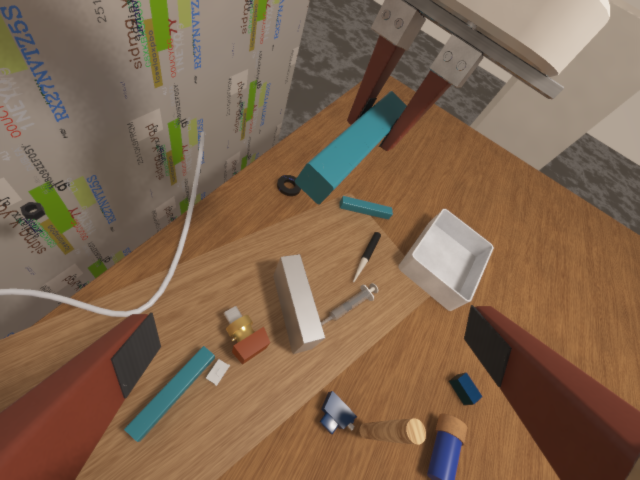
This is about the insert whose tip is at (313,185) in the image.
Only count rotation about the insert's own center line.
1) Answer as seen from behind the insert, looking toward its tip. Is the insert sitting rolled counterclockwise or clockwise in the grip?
Counterclockwise
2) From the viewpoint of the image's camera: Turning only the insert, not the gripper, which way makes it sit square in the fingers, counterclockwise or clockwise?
Counterclockwise
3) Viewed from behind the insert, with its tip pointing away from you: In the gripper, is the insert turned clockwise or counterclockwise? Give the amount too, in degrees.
Counterclockwise, 12.1°
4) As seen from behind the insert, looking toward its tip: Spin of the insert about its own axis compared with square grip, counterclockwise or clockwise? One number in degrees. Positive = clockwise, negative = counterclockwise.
-12.1
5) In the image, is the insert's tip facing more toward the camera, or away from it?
Toward
